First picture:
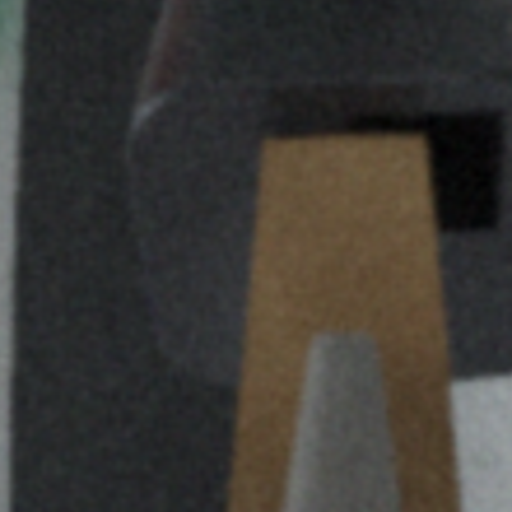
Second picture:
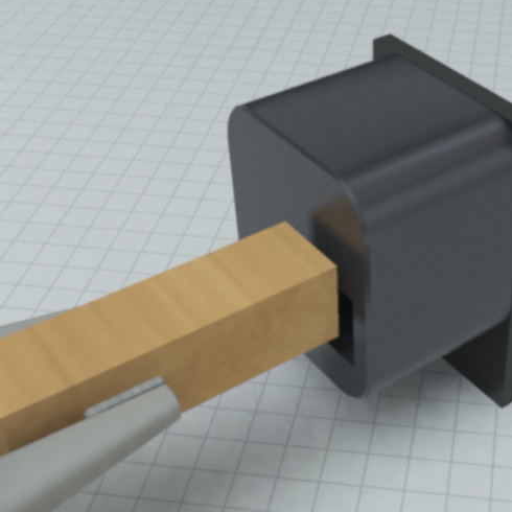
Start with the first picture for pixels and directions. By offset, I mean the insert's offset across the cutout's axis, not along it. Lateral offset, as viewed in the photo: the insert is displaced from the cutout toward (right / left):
Left

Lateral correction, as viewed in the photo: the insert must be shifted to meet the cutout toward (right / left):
Right
